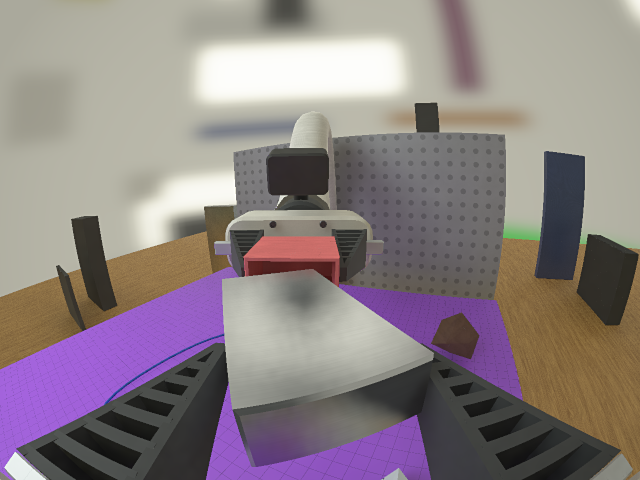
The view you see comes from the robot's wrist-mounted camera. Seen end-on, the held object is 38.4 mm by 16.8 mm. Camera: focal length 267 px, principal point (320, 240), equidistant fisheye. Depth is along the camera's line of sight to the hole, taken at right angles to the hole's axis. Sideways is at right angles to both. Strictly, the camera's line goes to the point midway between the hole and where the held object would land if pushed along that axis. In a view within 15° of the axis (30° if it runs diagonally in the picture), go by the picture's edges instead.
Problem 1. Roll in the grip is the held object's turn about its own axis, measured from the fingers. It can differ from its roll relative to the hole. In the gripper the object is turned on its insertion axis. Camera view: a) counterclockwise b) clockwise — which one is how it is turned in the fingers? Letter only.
a

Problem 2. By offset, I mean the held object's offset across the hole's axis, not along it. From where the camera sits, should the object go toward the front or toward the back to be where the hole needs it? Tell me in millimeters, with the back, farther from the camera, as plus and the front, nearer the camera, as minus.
-3 mm

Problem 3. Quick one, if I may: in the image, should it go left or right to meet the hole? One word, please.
right

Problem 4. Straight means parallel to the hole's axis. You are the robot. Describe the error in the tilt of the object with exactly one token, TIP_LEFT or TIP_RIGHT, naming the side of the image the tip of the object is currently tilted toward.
TIP_LEFT

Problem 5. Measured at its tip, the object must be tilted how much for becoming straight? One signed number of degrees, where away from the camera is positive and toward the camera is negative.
-11°
